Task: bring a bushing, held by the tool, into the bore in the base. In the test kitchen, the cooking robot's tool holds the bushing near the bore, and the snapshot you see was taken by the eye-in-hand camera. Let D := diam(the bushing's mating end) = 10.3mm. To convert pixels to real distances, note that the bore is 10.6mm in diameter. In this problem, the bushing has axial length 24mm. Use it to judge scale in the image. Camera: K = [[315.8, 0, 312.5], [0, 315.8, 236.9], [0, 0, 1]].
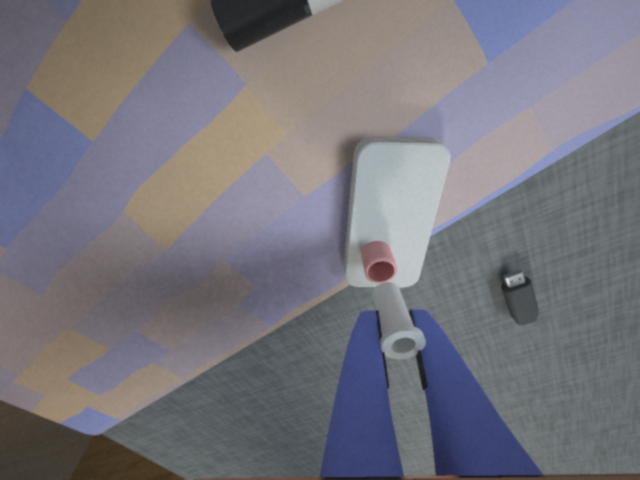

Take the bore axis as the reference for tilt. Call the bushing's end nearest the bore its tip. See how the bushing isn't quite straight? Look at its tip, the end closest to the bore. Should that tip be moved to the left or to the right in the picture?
Right
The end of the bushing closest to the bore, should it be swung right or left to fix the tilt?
It should be swung right.
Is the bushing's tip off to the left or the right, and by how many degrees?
The left, 2.2°
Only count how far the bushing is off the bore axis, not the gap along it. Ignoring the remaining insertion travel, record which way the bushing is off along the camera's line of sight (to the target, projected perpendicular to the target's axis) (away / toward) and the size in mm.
Away, 4 mm
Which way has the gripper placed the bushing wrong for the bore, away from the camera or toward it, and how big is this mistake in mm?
Away from the camera, 4 mm.
